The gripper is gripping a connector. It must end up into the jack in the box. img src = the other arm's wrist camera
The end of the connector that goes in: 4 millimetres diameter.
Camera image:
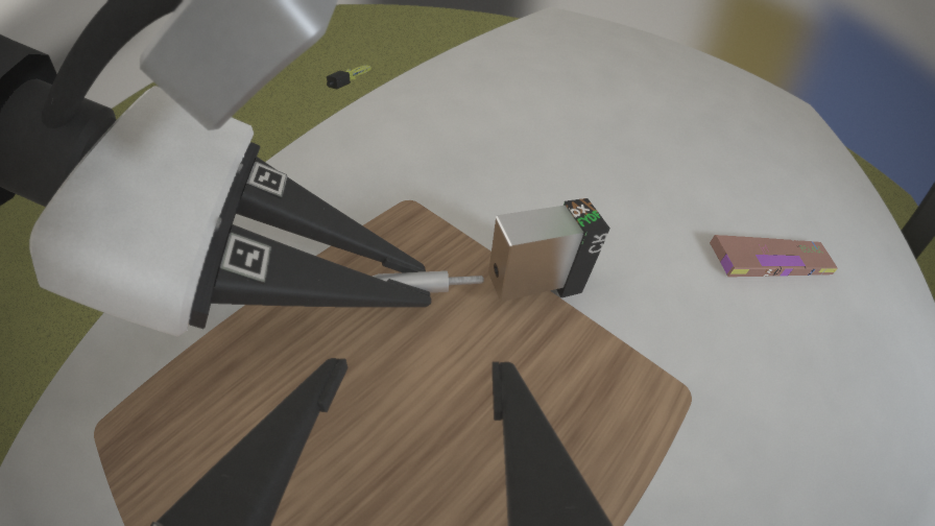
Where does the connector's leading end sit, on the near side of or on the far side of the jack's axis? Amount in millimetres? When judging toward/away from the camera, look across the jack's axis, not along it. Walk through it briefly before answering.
Tip at (483, 279), jack at (496, 270)
Gap along the axis ≈ 6.0 mm
Pushed straight in, it lands at (494, 277)
Its miss has a component of 3.4 px to the far side
Scale that way ≈ 0.56 px/mm
Offset = 3.4 / 0.56 = 6.1 mm
=> 6.1 mm to the far side
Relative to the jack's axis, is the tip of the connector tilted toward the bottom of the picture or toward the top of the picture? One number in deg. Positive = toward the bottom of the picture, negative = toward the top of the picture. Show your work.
Tip at (483, 279)
30 mm back along its center line: (423, 282)
If it were straight, that would be at (424, 291)
The difference has a component of 8.7 px toward the top of the picture
At about 2.04 px/mm, that's 8.7 / 2.04 = 4.3 mm
Its rear end leans asin(4.3 / 30) = 8° that way, so its tip points toward the bottom of the picture
=> 8
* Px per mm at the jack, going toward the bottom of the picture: 2.0
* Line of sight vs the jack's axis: 73 degrees
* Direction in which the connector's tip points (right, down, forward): [0.99, -0.04, 0.16]
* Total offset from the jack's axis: 6.8 mm
